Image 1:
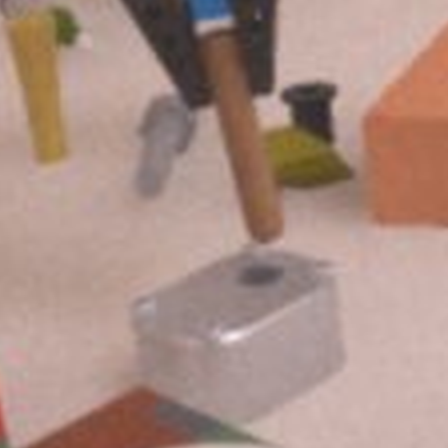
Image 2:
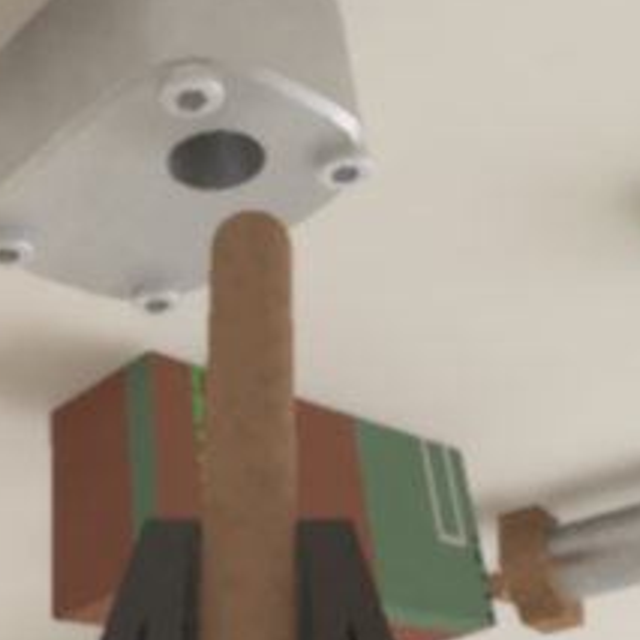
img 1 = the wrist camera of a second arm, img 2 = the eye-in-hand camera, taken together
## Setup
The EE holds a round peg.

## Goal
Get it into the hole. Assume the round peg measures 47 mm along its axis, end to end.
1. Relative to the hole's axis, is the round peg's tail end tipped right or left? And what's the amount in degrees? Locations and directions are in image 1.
6° left
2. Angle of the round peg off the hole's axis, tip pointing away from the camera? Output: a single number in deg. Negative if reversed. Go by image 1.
-2
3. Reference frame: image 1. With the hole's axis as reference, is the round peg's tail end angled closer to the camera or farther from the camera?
farther
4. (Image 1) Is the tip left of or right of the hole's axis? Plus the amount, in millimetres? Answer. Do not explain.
3.0 mm right
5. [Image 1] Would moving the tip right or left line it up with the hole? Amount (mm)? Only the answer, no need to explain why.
3.0 mm left
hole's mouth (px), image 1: (260,275)
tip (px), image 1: (269,241)
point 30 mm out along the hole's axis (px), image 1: (241,146)
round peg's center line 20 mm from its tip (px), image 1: (247,155)
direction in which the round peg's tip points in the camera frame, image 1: [0.18, 0.91, 0.37]
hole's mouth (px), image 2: (216,161)
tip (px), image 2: (251,217)
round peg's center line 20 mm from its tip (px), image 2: (250,392)
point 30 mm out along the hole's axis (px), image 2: (243,420)
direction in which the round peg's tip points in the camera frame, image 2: [-0.01, -0.84, 0.54]
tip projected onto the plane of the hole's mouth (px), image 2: (244,157)
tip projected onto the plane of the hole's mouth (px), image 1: (274,273)
